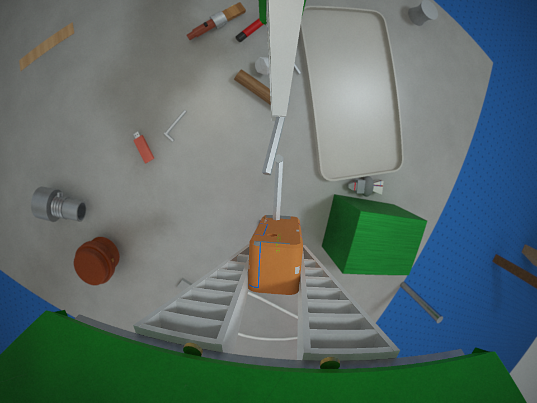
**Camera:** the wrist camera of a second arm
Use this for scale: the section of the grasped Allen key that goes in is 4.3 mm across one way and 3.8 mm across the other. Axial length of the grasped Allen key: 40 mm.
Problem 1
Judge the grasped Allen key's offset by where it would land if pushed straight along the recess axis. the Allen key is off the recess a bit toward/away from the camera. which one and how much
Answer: away, 5 mm
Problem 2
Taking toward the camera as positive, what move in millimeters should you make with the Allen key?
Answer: 5 mm
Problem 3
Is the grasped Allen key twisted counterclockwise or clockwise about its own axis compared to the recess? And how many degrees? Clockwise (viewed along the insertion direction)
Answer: Hard to tell from this view: somewhere between 18 deg clockwise and 29 deg counterclockwise. A closer look or another angle would help.
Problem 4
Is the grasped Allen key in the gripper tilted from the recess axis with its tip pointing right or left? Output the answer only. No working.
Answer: left
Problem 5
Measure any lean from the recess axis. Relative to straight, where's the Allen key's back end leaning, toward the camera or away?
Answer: It's leaning away from the camera.
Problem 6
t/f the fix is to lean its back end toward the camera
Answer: true
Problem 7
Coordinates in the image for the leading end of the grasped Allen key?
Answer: [266, 174]
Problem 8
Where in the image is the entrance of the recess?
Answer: [272, 235]
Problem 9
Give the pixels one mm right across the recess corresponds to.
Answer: 2.3
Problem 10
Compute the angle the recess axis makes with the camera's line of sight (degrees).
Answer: 74 deg
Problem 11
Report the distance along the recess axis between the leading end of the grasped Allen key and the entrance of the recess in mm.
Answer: 26 mm
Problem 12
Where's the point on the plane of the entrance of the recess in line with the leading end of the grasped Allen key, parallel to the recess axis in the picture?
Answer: [263, 231]
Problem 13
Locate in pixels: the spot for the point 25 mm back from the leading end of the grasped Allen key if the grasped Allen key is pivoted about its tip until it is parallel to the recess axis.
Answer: [269, 116]
